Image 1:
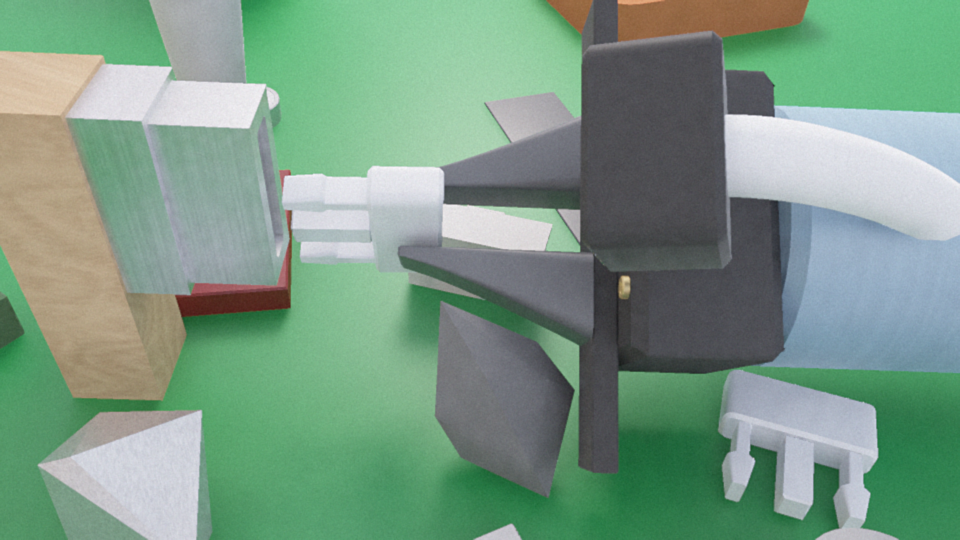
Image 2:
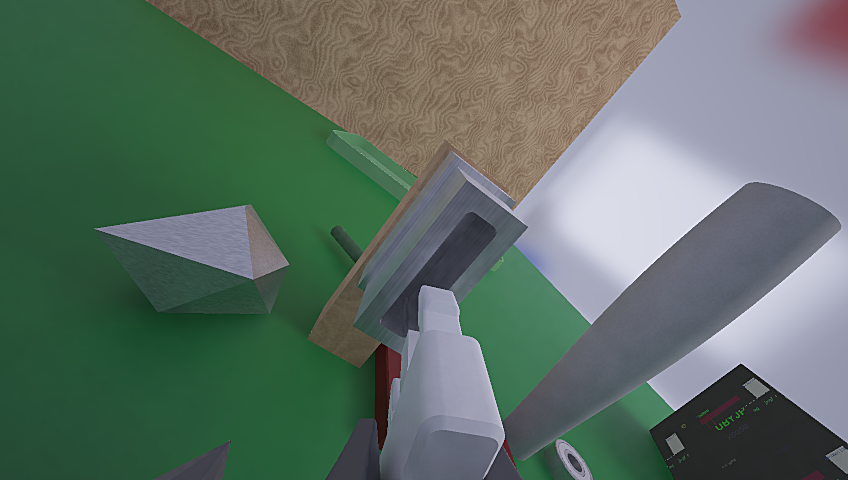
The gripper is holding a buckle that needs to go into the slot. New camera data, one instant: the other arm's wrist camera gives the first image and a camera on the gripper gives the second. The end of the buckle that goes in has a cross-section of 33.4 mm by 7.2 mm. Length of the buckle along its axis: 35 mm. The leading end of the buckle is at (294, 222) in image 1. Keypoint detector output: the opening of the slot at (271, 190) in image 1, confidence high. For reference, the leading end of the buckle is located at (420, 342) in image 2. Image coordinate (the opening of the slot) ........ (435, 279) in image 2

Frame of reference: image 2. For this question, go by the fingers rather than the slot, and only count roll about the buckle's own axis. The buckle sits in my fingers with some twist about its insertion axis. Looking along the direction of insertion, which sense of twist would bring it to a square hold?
Counterclockwise
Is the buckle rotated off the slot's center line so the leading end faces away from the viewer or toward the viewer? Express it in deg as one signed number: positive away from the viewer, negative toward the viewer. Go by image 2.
-1.2
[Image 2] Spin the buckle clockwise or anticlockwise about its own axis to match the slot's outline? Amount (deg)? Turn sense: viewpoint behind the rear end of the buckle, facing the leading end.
21.3° clockwise
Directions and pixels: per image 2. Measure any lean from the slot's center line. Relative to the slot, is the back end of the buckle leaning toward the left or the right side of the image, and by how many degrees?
Toward the right side, 1.7 degrees
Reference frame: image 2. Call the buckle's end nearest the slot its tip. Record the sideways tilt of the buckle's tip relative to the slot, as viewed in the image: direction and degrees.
Left, 1.7°
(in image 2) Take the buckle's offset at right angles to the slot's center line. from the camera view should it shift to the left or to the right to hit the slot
to the right
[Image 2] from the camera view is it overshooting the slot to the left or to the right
to the left
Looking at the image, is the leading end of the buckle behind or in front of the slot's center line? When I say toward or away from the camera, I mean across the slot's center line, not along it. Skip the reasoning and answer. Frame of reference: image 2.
behind
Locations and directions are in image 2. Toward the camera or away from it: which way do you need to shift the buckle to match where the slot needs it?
Toward
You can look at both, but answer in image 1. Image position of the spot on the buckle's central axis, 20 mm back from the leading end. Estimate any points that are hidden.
(378, 223)
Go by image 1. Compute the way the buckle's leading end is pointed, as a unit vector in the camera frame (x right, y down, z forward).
[-1.00, -0.01, -0.05]
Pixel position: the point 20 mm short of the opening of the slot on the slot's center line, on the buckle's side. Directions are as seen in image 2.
(439, 337)
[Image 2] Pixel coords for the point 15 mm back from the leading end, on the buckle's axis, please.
(421, 396)
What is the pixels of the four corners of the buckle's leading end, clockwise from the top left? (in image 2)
(421, 284), (453, 291), (418, 392), (390, 387)
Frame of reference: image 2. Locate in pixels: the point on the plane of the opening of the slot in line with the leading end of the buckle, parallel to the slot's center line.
(420, 336)
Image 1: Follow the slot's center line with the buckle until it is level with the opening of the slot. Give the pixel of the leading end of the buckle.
(284, 221)
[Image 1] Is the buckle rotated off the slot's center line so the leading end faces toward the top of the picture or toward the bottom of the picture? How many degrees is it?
1.3° down
